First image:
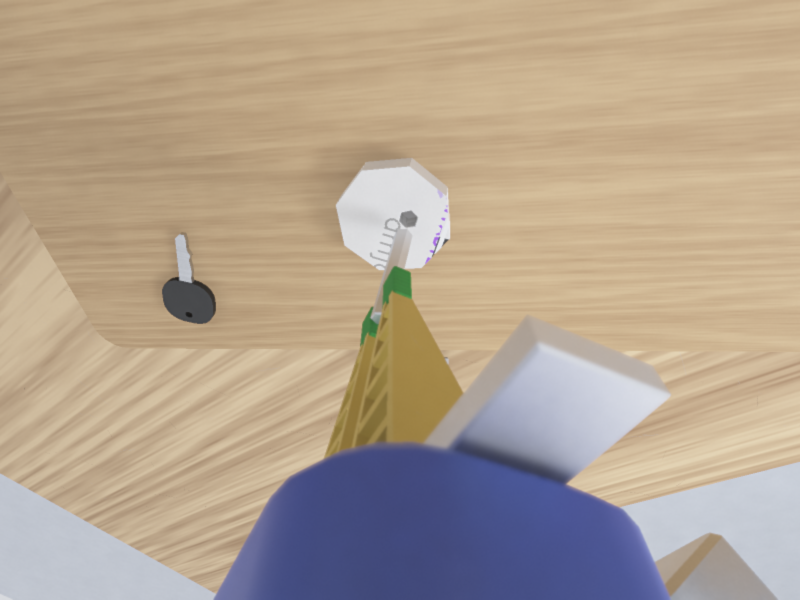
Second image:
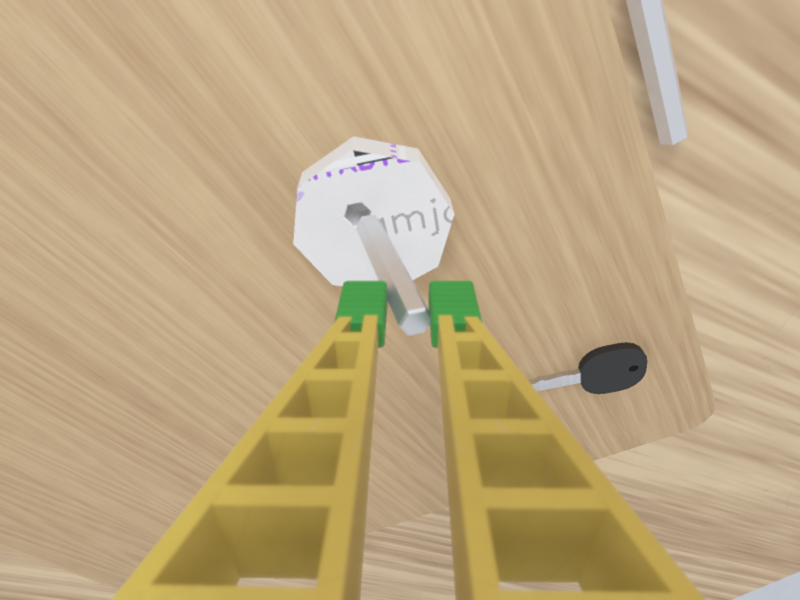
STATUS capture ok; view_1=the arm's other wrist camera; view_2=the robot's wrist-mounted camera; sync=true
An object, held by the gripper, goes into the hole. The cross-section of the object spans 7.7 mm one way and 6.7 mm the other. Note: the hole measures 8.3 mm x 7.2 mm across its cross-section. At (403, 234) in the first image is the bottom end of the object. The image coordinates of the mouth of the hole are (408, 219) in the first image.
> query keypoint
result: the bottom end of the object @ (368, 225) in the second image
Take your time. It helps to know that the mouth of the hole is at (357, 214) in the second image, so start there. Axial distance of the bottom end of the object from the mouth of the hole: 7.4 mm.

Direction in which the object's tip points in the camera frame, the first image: [0.18, -0.74, 0.64]

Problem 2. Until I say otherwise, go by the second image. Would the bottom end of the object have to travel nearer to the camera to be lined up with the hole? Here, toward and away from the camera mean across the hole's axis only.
No

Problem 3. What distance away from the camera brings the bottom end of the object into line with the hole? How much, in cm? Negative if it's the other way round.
0.08

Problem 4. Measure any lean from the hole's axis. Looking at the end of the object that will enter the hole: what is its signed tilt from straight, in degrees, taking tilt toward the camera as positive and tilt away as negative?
-4°

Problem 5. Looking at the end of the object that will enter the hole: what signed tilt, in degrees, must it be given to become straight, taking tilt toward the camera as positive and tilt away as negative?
4°
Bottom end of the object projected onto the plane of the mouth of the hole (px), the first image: (405, 226)

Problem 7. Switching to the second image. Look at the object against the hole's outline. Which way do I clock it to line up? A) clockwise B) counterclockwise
B

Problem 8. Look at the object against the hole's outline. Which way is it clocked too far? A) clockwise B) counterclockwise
A
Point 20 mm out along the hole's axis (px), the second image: (354, 251)
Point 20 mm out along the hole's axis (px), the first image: (403, 242)

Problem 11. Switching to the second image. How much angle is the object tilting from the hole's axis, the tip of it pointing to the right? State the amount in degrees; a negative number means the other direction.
-14

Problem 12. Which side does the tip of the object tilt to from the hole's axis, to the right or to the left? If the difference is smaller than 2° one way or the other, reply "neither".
Left
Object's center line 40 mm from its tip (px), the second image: (409, 307)
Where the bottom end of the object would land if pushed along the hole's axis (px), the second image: (369, 213)
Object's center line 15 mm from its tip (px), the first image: (397, 259)
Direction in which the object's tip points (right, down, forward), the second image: [-0.27, -0.57, 0.78]

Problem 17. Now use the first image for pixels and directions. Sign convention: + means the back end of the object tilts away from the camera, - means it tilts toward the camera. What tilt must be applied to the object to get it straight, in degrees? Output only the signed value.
-14
